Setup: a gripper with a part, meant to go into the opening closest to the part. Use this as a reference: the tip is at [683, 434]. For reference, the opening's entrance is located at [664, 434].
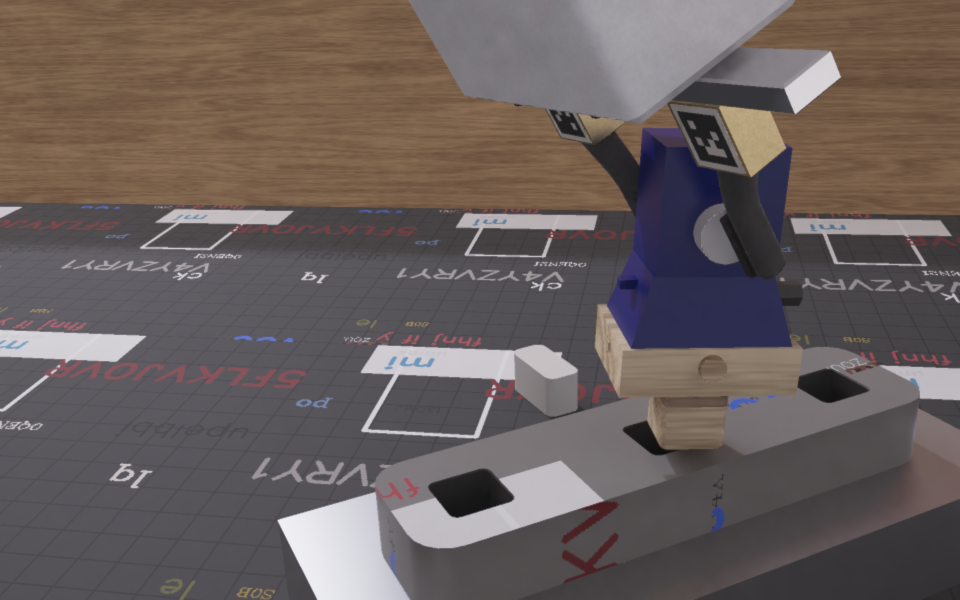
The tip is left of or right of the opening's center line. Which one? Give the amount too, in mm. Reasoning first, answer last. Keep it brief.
Tip at [683, 434], opening at [664, 434]
Gap along the axis ≈ 4.0 mm
Pushed straight in, it lands at [683, 448]
Its miss has a component of 19.8 px right
Scale that way ≈ 3.87 px/mm
Offset = 19.8 / 3.87 = 5.1 mm
=> Right, 5.1 mm
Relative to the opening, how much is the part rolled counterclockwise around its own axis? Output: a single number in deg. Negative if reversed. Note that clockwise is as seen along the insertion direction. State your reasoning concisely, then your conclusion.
Across its tip, its midline runs from [654, 435] to [713, 434]
Matched to the opening, that would run from [659, 440] to [708, 429]
So it's rolled about 21° clockwise
=> -21
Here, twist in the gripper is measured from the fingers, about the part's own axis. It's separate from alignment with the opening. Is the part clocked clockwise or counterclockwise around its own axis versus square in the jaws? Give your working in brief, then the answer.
Across its tip, its midline runs from [654, 435] to [713, 434]
Square in the fingers, that would run from [658, 440] to [708, 429]
So it's rolled about 20° clockwise
=> Clockwise
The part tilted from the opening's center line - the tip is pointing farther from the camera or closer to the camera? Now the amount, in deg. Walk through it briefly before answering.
Tip at [683, 434]
50 mm back along its center line: [702, 249]
If it were straight, that would be at [690, 252]
The difference has a component of 3.3 px farther from the camera
At about 1.4 px/mm, that's 3.3 / 1.4 = 2.4 mm
Its back end leans asin(2.4 / 50) = 3° that way, so its tip points closer to the camera
=> Closer, 3°
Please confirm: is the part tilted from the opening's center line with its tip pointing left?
Yes
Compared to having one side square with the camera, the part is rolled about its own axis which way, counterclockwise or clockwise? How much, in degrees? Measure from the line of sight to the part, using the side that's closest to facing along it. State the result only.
Counterclockwise, 18°
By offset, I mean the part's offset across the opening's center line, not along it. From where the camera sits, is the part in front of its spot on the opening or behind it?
in front
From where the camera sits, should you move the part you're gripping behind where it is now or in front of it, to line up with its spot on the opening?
Behind
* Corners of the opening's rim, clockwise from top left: [620, 428], [671, 413], [708, 440], [655, 456]
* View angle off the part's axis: 63°
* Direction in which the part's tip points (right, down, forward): [-0.02, 0.94, 0.34]
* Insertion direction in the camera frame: [0.04, 0.92, 0.38]
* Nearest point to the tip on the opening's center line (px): [664, 421]
